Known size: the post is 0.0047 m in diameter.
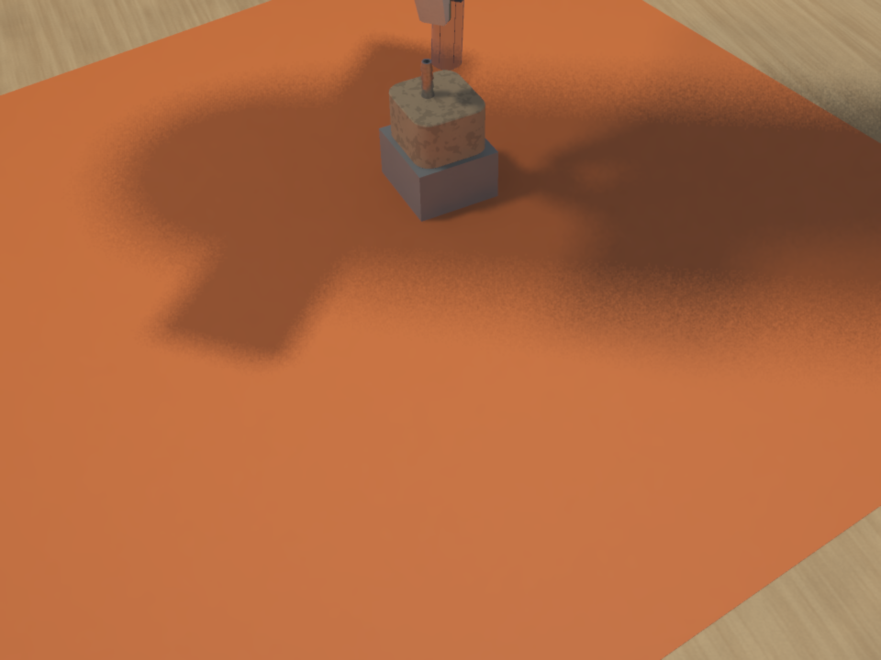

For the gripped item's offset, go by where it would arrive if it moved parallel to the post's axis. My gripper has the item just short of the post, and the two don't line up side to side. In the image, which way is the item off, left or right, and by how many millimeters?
Right, 6.9 mm

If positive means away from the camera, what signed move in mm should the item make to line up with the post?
+2.6 mm

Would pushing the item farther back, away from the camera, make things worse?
No

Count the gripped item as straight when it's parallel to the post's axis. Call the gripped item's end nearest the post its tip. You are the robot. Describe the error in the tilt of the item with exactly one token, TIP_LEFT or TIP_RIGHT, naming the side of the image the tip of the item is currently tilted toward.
TIP_LEFT
